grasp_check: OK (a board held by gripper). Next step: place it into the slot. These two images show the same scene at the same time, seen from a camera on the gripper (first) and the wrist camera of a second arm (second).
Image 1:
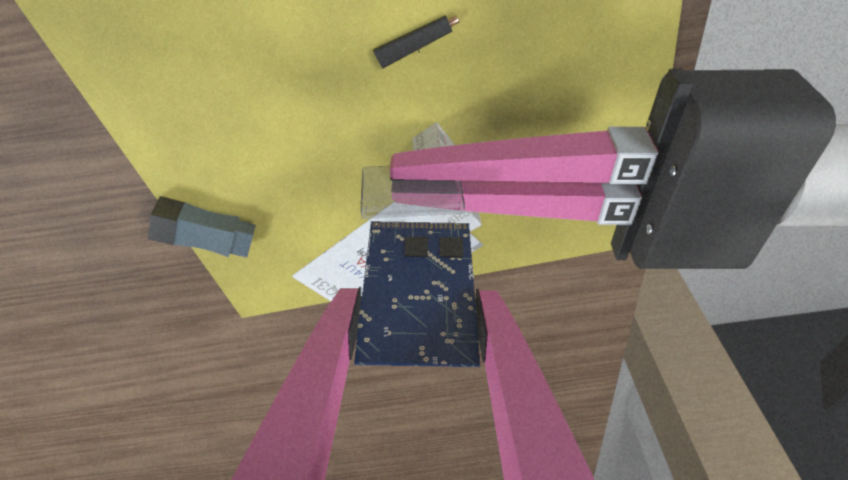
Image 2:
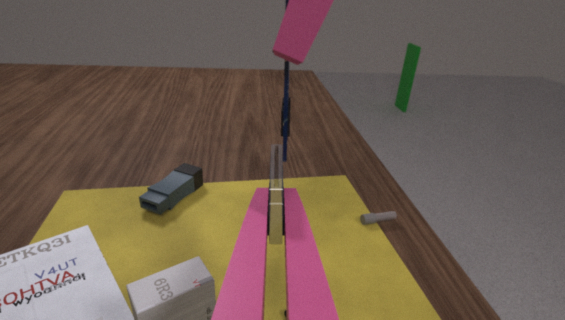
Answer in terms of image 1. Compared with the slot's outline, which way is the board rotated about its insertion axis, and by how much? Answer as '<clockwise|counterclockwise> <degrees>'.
clockwise 2

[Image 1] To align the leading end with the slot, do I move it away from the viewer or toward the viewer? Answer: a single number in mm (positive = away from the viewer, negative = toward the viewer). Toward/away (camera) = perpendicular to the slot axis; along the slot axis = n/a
+4.2

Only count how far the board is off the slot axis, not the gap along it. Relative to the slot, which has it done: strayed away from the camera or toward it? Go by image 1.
toward

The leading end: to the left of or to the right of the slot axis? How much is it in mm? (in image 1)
right, 2.7 mm

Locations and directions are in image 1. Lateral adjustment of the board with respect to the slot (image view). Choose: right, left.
Left

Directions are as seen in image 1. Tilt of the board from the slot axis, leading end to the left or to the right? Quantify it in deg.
right, 4°

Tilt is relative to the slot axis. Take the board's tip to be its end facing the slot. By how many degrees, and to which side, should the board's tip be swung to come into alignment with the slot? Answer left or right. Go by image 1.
4 degrees, left
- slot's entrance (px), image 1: (413, 211)
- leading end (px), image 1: (420, 223)
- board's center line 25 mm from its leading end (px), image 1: (419, 266)
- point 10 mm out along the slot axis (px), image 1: (414, 227)
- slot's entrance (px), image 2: (276, 163)
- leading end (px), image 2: (285, 143)
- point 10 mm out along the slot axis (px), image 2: (276, 145)
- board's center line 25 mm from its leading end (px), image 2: (286, 90)
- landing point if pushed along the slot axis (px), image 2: (285, 166)
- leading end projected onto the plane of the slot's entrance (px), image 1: (418, 204)

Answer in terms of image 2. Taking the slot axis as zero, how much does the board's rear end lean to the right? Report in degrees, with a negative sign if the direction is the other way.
0

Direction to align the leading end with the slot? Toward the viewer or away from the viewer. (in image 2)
away
